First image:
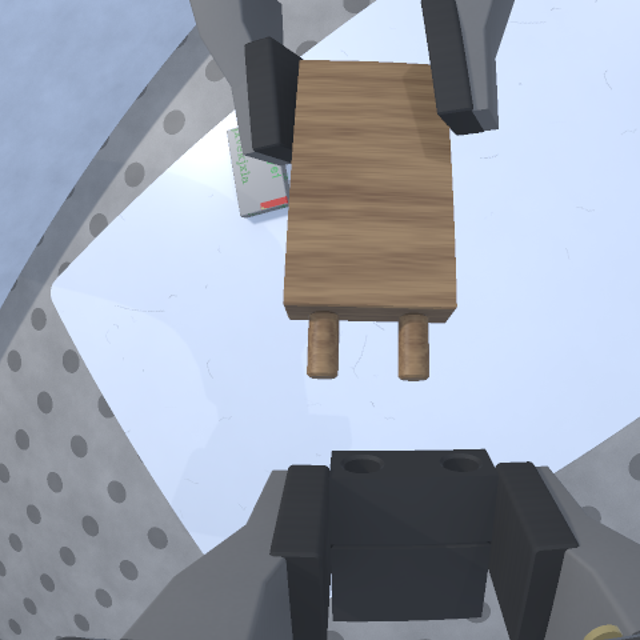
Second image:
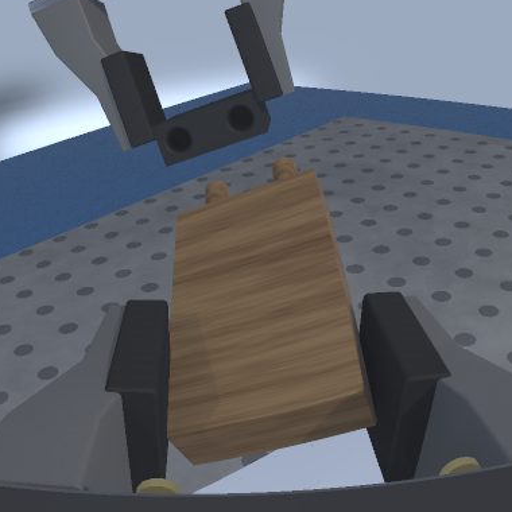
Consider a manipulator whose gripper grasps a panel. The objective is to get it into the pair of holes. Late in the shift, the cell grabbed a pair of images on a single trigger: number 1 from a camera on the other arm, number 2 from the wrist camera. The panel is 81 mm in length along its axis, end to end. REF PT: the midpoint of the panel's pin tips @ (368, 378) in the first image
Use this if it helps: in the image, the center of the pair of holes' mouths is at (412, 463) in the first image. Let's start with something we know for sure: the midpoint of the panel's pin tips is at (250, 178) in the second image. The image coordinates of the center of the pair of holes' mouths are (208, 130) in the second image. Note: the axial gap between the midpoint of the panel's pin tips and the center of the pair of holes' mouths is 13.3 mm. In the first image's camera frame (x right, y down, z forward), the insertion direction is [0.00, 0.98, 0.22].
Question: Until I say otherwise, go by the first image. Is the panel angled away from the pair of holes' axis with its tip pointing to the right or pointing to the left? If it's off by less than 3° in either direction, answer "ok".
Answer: ok
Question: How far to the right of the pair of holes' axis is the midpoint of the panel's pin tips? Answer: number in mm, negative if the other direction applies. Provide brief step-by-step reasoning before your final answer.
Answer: Tip at (368, 378), pair of holes at (412, 463)
Gap along the axis ≈ 13.3 mm
Pushed straight in, it lands at (367, 434)
Its miss has a component of 44.8 px to the left
Scale that way ≈ 4.62 px/mm
Offset = 44.8 / 4.62 = 9.7 mm
Answer: -9.7
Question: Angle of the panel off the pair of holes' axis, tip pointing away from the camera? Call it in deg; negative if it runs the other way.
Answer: -25
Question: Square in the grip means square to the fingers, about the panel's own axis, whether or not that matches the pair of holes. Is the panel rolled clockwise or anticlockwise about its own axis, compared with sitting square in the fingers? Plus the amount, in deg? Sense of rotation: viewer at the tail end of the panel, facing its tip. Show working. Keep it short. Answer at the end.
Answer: Across its tip, its midline runs from (307, 377) to (428, 379)
Square in the fingers, that would run from (312, 380) to (427, 376)
So it's rolled about 22° anticlockwise
Answer: 22° anticlockwise
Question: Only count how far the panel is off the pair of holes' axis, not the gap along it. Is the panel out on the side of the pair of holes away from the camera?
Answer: Yes
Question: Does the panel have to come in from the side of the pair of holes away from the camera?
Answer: Yes
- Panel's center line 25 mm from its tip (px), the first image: (369, 271)
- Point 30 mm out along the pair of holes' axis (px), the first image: (416, 318)
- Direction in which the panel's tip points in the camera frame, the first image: [-0.02, 0.98, -0.21]
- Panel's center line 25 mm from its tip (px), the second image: (255, 236)
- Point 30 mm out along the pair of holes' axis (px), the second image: (192, 144)
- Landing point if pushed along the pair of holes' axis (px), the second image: (253, 169)
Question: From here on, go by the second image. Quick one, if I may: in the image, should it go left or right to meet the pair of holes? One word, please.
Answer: left
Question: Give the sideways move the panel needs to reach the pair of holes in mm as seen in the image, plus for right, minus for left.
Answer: -13.8 mm
